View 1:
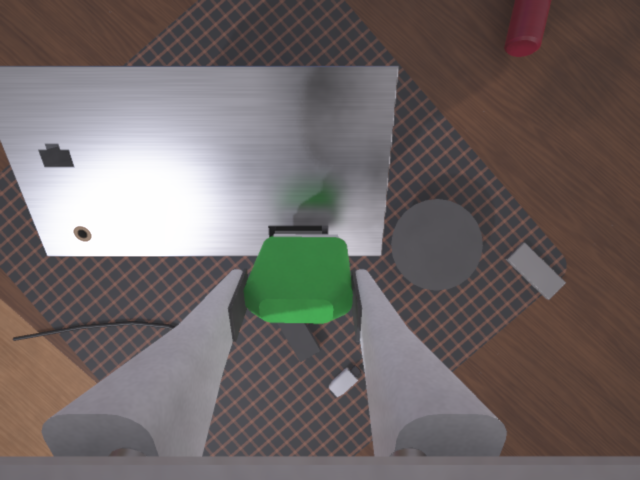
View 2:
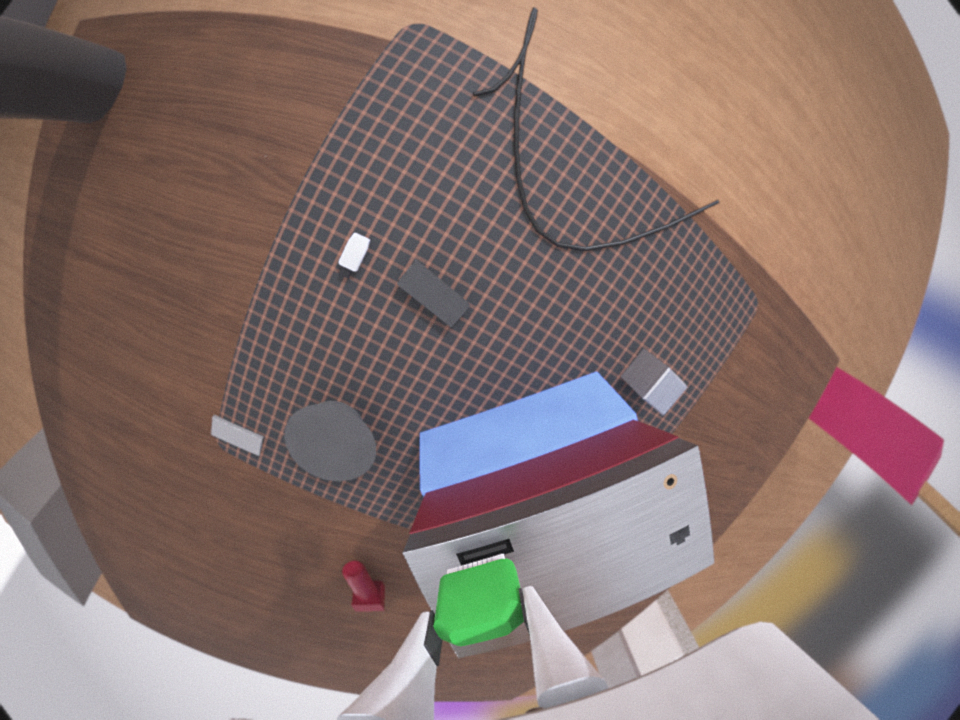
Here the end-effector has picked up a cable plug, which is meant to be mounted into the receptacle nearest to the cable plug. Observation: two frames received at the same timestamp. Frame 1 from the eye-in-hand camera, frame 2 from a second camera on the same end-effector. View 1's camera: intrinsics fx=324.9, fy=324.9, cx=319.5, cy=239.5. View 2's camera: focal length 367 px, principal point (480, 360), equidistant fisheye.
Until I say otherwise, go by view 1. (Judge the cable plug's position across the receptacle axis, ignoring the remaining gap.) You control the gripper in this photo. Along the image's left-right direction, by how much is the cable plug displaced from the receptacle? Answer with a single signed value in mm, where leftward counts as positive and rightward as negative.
-3.6 mm
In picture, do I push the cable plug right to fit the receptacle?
No
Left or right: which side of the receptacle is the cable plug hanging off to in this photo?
right
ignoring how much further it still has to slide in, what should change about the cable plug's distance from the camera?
make it farther
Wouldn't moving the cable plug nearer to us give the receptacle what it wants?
No
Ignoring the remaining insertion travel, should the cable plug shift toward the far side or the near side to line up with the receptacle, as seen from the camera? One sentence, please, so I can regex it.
It should shift toward the far side.
